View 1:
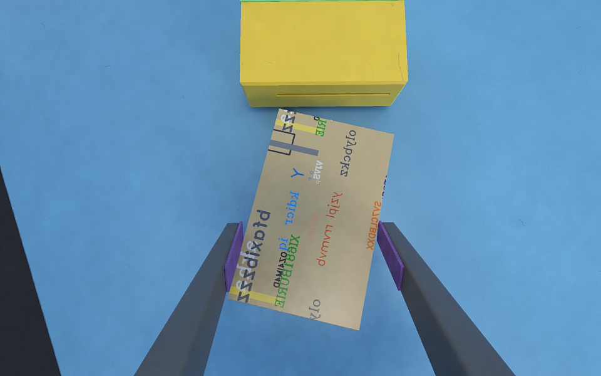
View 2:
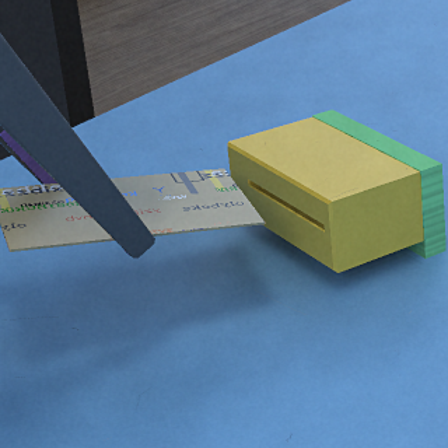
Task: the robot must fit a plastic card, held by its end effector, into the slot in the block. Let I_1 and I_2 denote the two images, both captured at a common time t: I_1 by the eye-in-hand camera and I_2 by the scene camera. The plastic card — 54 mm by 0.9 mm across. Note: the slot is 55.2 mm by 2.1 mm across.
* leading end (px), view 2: [244, 195]
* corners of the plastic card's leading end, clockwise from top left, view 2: [225, 169], [264, 220], [264, 222], [225, 171]
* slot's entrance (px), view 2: [284, 204]
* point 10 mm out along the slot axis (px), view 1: [333, 114]
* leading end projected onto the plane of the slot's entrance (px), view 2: [283, 182]
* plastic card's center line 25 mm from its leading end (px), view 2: [176, 201]
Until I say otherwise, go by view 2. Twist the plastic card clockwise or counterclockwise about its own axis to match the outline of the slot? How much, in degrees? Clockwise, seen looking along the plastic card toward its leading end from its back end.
0.9° counterclockwise
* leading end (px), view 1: [336, 121]
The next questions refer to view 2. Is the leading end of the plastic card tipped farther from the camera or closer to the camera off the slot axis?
closer
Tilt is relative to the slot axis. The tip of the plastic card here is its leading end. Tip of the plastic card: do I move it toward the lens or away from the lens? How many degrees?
Away from the lens, 8.9°
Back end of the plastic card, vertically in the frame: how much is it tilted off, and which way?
12.2°, up
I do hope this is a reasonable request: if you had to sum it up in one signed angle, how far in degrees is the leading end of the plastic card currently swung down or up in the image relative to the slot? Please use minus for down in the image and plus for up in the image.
-12.2°
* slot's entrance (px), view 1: [332, 94]
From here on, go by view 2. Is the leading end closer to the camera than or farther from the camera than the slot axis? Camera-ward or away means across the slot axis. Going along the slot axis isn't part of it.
closer
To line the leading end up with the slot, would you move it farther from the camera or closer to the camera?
farther
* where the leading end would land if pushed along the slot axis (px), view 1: [335, 86]
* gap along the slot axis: 16.8 mm
